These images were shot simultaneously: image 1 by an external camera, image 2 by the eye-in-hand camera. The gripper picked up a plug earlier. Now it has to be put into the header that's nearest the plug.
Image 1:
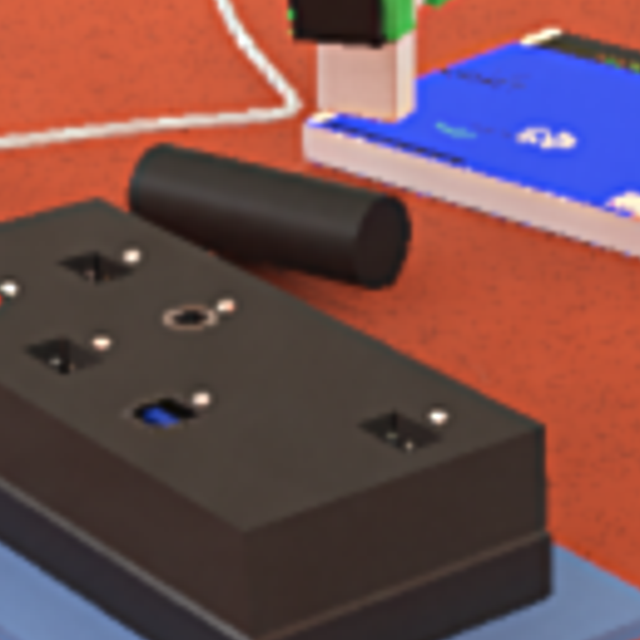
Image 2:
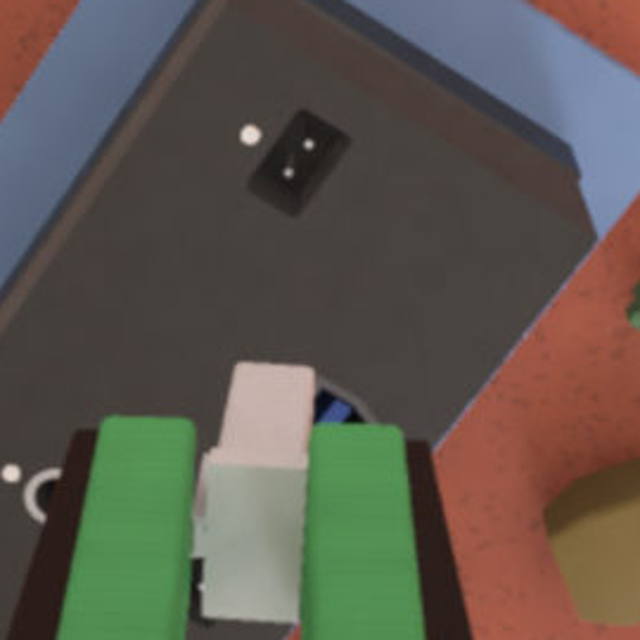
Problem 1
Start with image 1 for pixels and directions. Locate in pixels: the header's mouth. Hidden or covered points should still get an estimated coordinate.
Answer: x=400, y=431

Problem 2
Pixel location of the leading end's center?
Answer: x=365, y=110

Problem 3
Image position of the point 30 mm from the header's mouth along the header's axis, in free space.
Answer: x=393, y=232

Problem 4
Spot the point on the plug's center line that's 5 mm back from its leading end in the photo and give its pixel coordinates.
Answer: x=365, y=74

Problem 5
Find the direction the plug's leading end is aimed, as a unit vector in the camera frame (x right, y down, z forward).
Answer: [-0.09, 0.89, 0.45]

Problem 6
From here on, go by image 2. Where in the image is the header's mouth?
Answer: x=298, y=163

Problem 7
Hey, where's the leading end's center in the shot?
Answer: x=272, y=424

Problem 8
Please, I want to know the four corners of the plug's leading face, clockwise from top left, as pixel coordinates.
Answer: x=235, y=360, x=315, y=365, x=308, y=487, x=229, y=481

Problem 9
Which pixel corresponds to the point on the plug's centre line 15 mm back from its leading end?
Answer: x=256, y=528

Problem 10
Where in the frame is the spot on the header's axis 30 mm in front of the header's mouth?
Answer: x=289, y=291

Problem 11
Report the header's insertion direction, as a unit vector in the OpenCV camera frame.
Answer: [-0.01, -0.28, 0.96]

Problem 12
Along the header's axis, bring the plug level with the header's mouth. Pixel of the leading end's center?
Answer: x=289, y=193

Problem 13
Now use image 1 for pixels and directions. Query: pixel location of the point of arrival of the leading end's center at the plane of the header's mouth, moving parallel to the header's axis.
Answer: x=378, y=425

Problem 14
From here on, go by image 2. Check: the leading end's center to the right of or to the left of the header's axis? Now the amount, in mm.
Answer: left, 0.7 mm

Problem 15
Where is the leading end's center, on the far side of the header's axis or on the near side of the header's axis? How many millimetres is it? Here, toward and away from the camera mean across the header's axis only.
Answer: far side, 3.7 mm

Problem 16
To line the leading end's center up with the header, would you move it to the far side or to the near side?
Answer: near side

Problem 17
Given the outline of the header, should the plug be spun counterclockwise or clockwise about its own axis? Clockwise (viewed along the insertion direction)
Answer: clockwise

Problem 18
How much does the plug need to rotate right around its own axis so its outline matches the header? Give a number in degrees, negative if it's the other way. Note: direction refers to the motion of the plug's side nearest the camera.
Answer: 31
